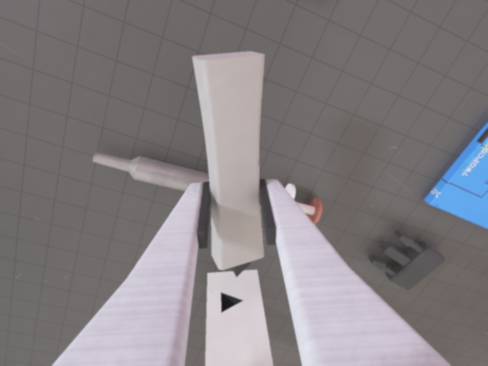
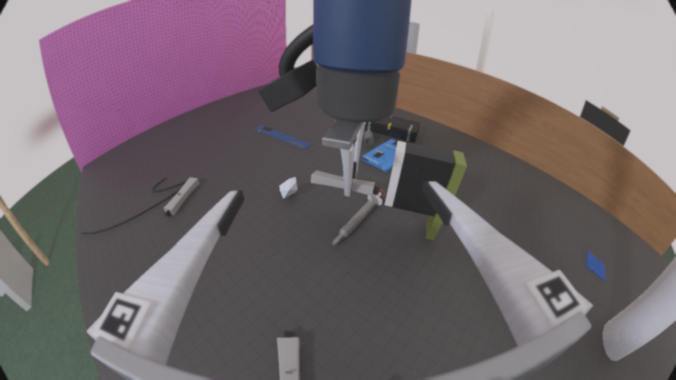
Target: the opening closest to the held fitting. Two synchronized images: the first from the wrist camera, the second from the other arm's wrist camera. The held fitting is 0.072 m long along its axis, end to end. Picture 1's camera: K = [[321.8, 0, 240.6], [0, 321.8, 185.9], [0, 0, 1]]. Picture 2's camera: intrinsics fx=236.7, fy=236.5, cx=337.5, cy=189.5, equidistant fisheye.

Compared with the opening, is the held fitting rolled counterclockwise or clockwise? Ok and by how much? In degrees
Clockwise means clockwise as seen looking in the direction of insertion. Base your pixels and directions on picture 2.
18° counterclockwise
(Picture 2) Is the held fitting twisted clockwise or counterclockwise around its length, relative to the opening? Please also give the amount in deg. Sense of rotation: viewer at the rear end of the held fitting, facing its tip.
18° counterclockwise
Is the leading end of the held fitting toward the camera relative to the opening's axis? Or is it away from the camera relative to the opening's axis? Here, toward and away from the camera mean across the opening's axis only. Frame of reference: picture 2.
Away
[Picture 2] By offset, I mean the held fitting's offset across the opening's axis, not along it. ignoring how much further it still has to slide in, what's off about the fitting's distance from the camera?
it's too far
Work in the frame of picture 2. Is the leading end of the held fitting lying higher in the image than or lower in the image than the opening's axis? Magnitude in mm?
3.2 mm lower
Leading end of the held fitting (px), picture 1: [238, 268]
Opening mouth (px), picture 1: [228, 301]
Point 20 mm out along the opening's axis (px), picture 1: [226, 258]
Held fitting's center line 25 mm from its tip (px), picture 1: [235, 210]
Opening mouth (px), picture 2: [388, 189]
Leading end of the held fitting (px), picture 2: [379, 190]
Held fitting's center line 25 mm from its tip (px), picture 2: [356, 185]
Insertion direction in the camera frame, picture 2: [0.95, 0.21, -0.21]
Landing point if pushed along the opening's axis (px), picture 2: [387, 192]
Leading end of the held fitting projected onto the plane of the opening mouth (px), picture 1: [238, 285]
